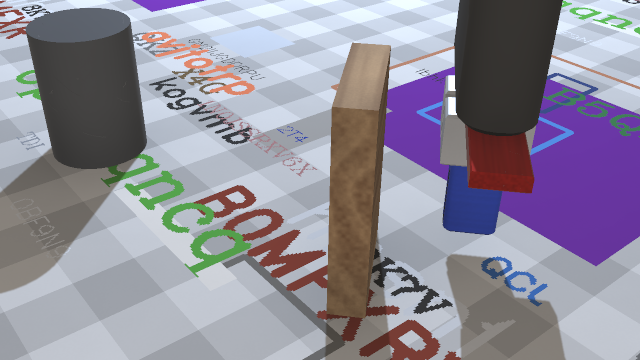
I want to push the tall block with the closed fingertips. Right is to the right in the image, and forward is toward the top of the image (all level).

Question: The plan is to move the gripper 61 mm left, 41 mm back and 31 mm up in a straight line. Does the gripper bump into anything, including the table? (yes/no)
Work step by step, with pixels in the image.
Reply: Path of the gripper's tip: [468, 224] to [328, 221]
Height above the table: 10 mm to 41 mm
After 34 mm, a finger hits the tall block at [377, 156].
Answer: yes
